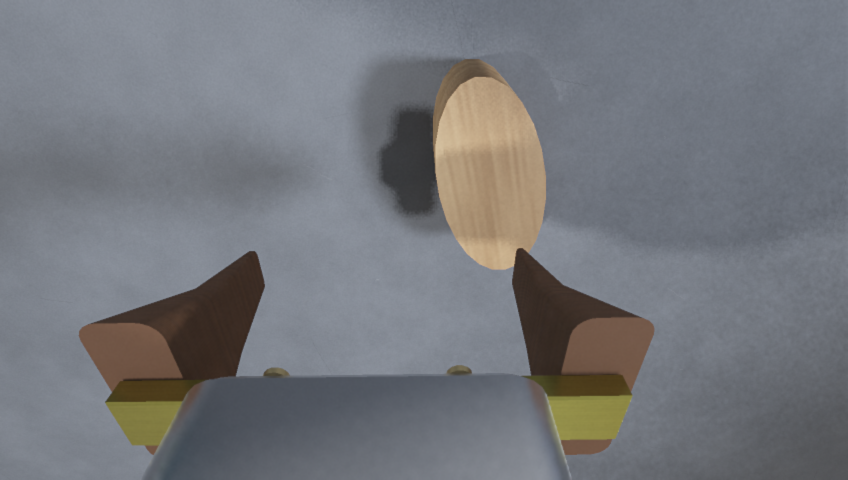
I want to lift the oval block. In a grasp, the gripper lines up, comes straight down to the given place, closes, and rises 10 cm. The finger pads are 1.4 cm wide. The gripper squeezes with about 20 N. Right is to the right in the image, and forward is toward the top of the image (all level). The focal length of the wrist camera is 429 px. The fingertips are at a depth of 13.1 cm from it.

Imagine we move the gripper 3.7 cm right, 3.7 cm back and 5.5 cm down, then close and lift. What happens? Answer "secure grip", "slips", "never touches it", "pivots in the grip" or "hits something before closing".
slips
